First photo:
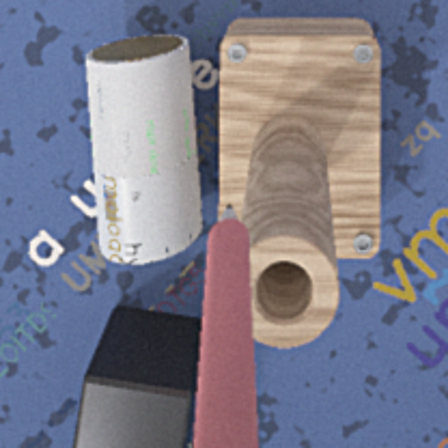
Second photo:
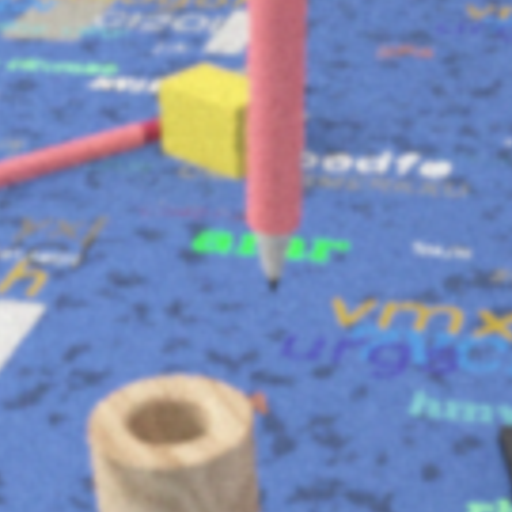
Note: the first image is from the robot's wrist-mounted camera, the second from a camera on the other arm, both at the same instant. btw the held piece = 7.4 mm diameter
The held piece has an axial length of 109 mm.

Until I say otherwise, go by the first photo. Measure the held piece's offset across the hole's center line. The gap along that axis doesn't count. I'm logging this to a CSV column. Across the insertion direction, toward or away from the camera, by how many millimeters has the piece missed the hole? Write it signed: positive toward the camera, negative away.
21.4
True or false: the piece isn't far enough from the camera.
True
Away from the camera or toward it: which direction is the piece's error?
Toward the camera.
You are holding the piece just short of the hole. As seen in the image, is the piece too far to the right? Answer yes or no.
No
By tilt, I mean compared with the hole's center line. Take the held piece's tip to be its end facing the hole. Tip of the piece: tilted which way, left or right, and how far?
6° to the left
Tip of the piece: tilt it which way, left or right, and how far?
6° to the right
